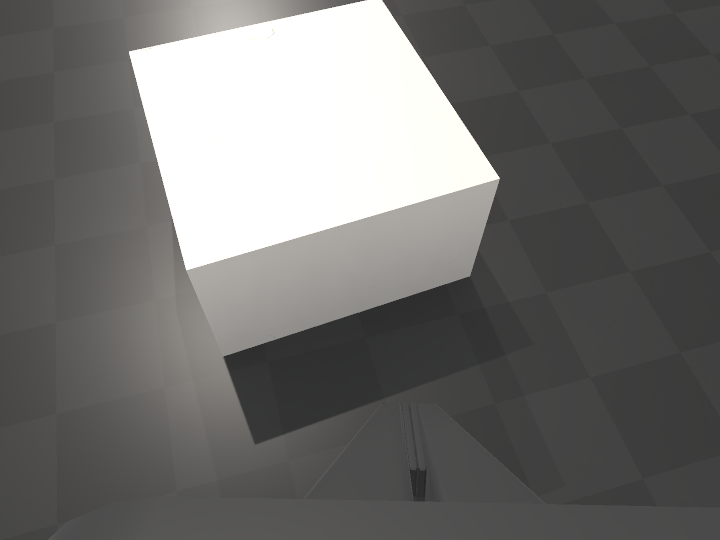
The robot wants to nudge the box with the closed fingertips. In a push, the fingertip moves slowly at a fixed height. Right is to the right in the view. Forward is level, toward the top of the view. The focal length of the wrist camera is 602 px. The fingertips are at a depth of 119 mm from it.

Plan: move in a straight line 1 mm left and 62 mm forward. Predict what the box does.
It slides, and turns counterclockwise by about 25° (seen from above).

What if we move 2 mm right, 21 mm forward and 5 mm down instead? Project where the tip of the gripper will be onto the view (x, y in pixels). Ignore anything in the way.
(410, 328)
